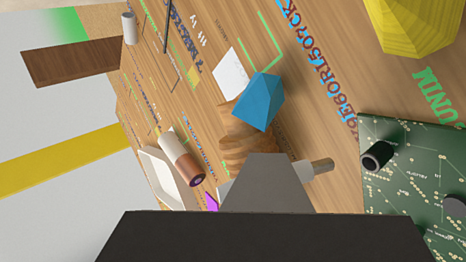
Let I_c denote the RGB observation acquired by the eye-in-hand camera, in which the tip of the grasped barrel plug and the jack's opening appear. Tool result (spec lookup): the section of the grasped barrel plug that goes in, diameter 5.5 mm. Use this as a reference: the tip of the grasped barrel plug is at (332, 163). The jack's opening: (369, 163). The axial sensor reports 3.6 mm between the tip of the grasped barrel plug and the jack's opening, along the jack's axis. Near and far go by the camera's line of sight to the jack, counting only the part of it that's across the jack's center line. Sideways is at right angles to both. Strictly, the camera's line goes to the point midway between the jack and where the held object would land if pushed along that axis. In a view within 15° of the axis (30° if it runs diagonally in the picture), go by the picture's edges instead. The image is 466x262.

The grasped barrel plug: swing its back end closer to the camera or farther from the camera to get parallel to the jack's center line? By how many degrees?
9° closer

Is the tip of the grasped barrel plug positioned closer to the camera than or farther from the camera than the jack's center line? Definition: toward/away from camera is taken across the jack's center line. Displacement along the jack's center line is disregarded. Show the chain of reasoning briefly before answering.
Tip at (332, 163), jack at (369, 163)
Gap along the axis ≈ 3.6 mm
Pushed straight in, it lands at (337, 159)
Its miss has a component of 20.2 px farther from the camera
Scale that way ≈ 1.81 px/mm
Offset = 20.2 / 1.81 = 11.2 mm
Final answer: farther

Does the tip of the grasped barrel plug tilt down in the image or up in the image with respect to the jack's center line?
down
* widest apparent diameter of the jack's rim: 17 px
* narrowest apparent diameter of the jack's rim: 12 px
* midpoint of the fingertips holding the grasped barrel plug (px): (267, 171)
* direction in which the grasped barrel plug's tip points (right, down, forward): [0.93, -0.16, 0.33]
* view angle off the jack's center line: 42°
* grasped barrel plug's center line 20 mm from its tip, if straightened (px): (300, 189)
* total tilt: 21°
